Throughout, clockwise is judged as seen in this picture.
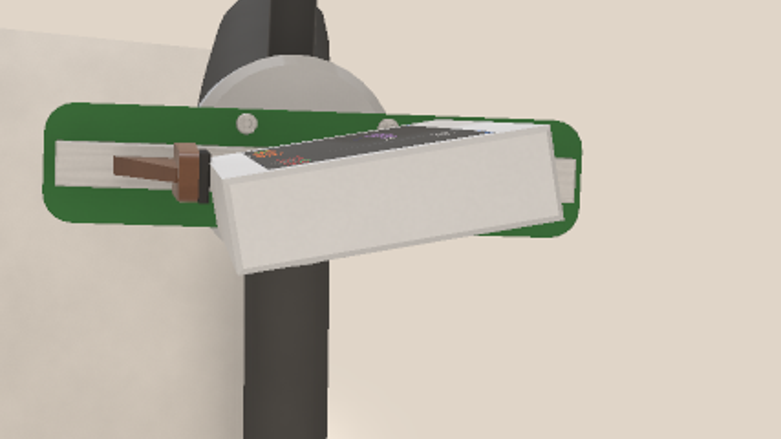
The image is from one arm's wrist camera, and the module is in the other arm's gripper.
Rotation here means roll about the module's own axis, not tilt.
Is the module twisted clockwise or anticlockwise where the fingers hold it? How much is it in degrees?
Anticlockwise, 11°
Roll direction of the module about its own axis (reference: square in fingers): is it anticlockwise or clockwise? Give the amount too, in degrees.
Anticlockwise, 11°
